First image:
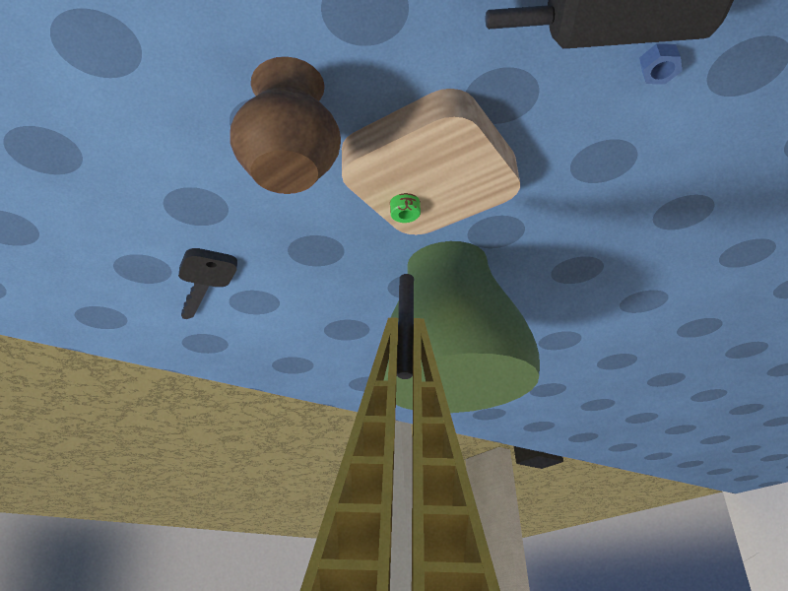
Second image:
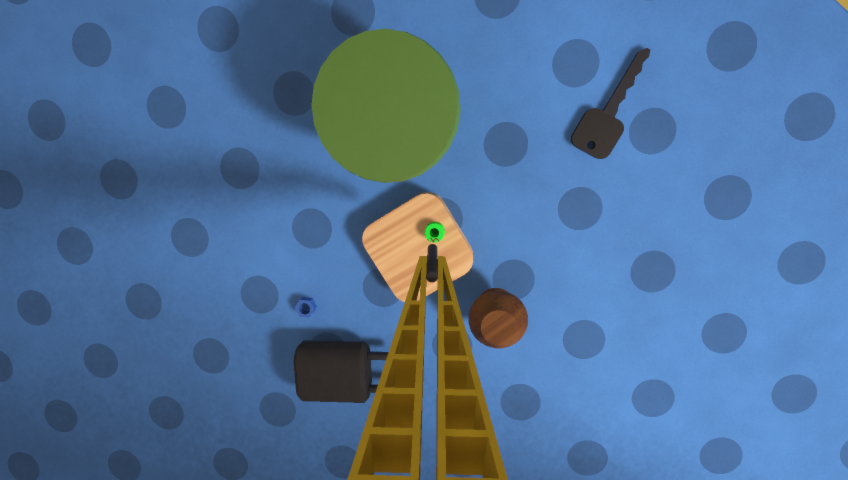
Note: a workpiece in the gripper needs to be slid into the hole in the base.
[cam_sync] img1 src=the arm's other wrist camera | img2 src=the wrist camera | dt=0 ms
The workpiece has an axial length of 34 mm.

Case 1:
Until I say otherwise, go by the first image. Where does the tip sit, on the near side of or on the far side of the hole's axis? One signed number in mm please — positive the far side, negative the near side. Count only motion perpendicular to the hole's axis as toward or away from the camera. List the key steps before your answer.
Tip at (406, 277), hole at (405, 214)
Gap along the axis ≈ 25.1 mm
Pushed straight in, it lands at (401, 210)
Its miss has a component of 4.6 px to the near side
Scale that way ≈ 1.87 px/mm
Offset = 4.6 / 1.87 = 2.5 mm
=> -2.5
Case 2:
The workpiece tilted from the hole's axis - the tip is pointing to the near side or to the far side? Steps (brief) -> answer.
Tip at (406, 277)
30 mm back along its center line: (405, 364)
If it were straight, that would be at (413, 369)
The difference has a component of 5.1 px to the near side
At about 1.44 px/mm, that's 5.1 / 1.44 = 3.5 mm
Its rear end leans asin(3.5 / 30) = 7° that way, so its tip points to the far side
=> Far side
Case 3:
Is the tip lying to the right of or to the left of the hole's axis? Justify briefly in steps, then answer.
Tip at (406, 277), hole at (405, 214)
Gap along the axis ≈ 25.1 mm
Pushed straight in, it lands at (401, 210)
Its miss has a component of 3.4 px left
Scale that way ≈ 3.12 px/mm
Offset = 3.4 / 3.12 = 1.1 mm
=> Left
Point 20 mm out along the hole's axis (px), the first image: (409, 267)
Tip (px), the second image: (432, 248)
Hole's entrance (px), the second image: (434, 232)
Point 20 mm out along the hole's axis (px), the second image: (430, 240)
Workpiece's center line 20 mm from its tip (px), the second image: (432, 264)
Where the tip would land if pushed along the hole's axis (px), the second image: (436, 237)
